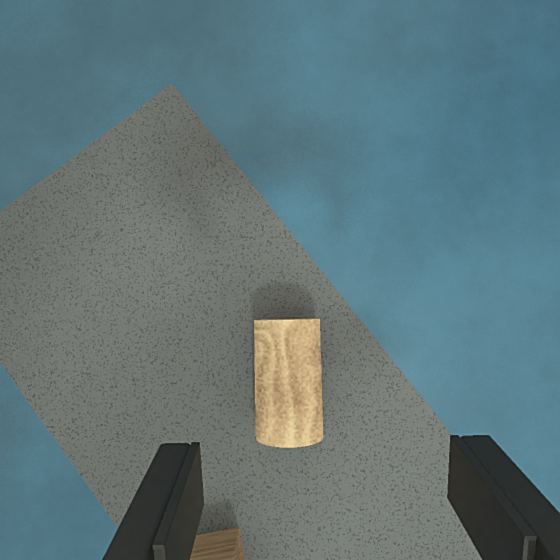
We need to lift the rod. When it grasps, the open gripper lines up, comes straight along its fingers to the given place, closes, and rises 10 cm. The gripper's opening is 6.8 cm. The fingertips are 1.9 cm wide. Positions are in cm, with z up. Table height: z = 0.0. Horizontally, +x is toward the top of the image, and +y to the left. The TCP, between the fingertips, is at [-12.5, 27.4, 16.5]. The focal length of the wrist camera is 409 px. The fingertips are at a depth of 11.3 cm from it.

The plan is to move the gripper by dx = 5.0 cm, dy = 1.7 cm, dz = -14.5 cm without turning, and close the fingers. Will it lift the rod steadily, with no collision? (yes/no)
no

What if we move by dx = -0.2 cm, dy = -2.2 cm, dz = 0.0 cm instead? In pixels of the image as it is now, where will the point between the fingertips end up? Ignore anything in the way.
[405, 475]

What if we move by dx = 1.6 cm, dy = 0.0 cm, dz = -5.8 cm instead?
[310, 378]

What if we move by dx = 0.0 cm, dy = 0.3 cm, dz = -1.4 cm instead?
[312, 452]

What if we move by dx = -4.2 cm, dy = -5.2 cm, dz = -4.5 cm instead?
[452, 539]
